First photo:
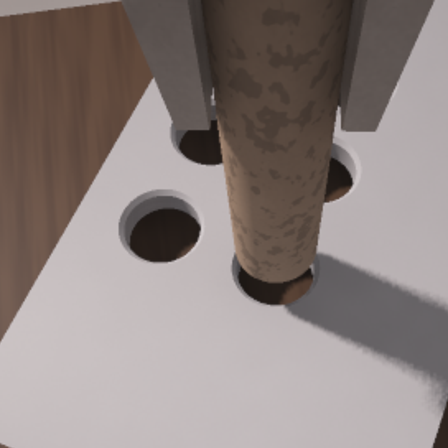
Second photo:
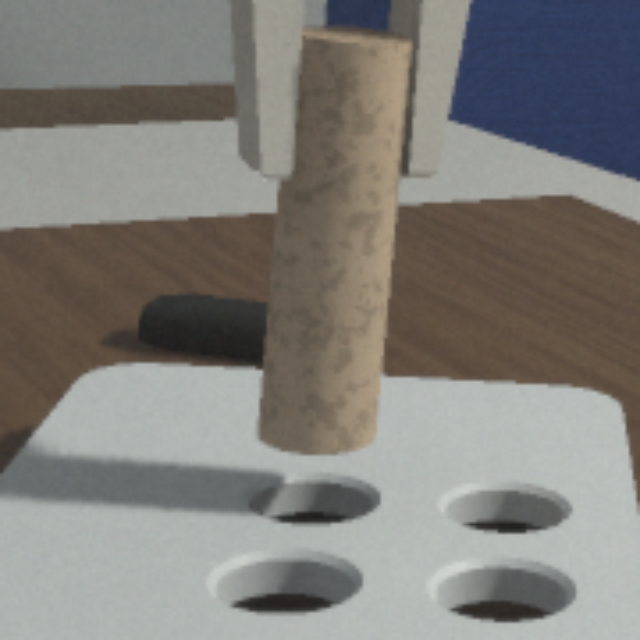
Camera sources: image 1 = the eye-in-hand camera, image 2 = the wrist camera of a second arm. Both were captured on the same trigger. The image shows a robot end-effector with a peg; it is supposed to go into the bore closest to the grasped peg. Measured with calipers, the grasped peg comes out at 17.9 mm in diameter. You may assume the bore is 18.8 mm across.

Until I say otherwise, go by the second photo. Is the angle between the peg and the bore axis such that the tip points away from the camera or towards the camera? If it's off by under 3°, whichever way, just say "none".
none
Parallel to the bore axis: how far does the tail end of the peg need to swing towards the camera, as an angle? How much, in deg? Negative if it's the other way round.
0
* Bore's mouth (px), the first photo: [275, 267]
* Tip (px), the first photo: [275, 245]
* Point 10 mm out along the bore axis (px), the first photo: [276, 244]
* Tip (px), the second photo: [317, 434]
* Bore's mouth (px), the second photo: [312, 497]
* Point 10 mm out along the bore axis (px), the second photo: [317, 435]
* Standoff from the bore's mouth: 10.1 mm
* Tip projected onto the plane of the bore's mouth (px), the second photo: [311, 496]
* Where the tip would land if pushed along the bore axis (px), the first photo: [275, 268]
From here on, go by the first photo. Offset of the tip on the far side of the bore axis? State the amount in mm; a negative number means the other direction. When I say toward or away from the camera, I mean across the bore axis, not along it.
-0.5
